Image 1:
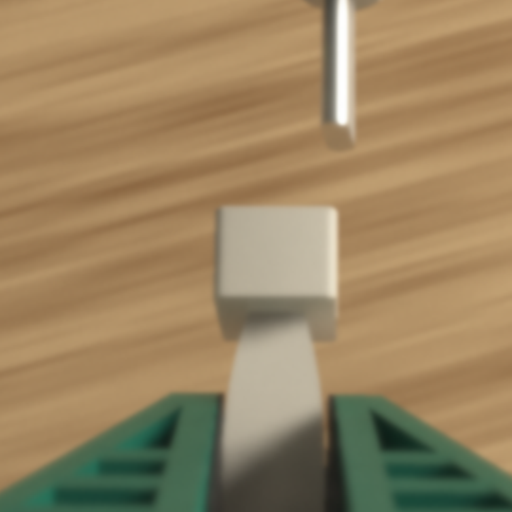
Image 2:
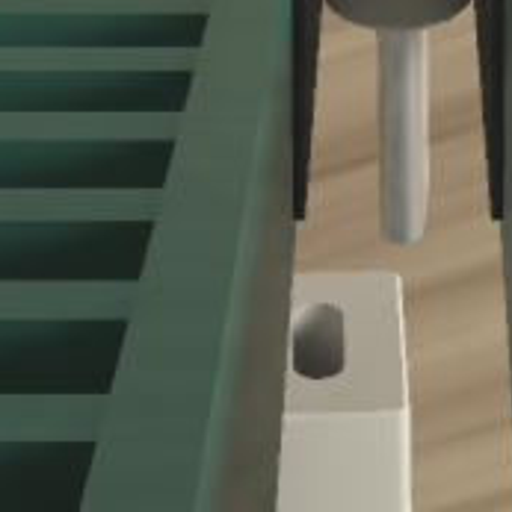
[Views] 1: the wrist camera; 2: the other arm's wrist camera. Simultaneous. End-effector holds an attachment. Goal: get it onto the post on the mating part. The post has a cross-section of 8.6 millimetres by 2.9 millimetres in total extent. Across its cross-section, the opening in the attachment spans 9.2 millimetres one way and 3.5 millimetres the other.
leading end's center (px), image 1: (278, 233)
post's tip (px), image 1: (337, 137)
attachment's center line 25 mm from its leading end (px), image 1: (275, 476)
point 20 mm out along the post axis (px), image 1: (337, 325)
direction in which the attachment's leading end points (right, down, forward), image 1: [0.01, -0.96, 0.27]
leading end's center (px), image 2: (318, 340)
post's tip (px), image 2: (404, 209)
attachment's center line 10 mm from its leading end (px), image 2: (321, 462)
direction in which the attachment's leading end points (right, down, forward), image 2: [-0.01, -0.93, -0.36]
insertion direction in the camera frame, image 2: [-0.01, -0.93, -0.36]
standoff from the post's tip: 10.3 mm
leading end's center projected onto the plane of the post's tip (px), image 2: (314, 209)
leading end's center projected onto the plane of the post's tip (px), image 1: (279, 138)

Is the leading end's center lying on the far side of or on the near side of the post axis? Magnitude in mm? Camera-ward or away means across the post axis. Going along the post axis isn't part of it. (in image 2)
far side, 0.3 mm

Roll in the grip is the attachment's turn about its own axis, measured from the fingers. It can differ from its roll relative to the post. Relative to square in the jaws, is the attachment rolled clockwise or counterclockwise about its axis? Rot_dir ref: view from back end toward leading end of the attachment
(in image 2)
counterclockwise

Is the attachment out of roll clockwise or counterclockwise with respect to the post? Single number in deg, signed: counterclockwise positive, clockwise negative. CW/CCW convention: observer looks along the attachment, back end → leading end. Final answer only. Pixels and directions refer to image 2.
-6

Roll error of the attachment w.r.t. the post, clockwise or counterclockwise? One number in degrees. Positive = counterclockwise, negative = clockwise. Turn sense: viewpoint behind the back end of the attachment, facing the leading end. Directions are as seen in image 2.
-6

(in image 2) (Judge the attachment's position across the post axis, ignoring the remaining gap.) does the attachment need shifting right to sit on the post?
yes

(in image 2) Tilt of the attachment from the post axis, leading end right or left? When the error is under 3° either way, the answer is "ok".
ok
